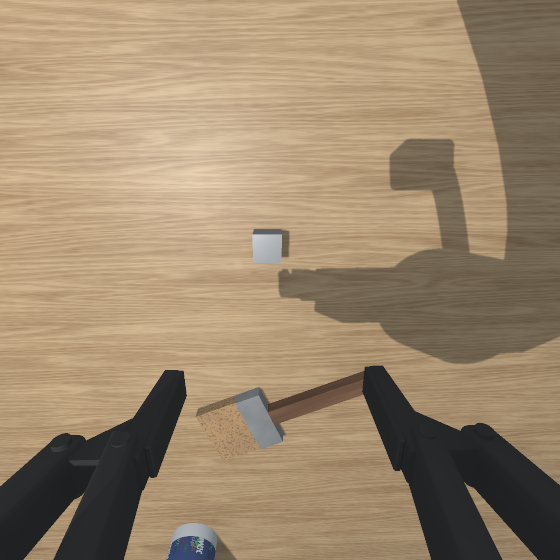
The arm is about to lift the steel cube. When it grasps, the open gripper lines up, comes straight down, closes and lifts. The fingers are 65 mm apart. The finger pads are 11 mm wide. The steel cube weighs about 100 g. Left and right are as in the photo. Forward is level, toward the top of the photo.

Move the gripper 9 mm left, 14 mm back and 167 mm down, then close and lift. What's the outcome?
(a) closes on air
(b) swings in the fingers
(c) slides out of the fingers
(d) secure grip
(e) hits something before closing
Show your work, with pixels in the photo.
Open fingertips: [226, 273] and [300, 272]
Their height above the table: 10 mm
Way in: clear.
Between the pads: nothing. They close 7 mm to the side of it.
Answer: a

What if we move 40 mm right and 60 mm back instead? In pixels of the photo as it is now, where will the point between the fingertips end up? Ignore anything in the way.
[367, 494]

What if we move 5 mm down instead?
[275, 371]
